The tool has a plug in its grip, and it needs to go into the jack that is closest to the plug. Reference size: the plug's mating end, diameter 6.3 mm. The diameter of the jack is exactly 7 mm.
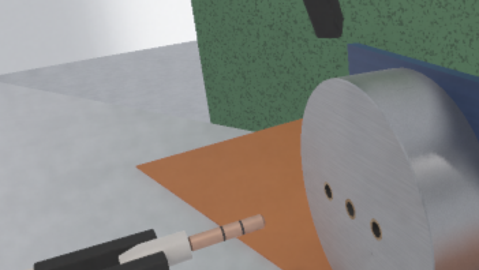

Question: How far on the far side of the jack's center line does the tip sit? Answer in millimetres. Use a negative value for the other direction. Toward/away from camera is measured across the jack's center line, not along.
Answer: 2.1
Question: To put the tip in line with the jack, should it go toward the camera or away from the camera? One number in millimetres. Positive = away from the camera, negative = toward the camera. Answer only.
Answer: -2.1
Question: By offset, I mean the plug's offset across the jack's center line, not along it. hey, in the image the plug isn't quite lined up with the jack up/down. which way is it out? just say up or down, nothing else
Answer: down
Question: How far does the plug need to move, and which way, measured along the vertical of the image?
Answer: 3.8 mm toward the top
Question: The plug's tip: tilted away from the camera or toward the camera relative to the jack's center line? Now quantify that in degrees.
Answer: 2° toward
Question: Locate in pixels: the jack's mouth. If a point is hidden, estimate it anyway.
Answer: (328, 191)
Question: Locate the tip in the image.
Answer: (263, 220)
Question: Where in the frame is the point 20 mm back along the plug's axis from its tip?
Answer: (214, 236)
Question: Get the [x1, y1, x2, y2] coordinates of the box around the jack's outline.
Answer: [325, 184, 331, 198]
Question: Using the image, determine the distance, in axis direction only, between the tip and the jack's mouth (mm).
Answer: 30.7
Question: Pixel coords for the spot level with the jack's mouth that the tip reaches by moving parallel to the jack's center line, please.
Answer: (329, 199)
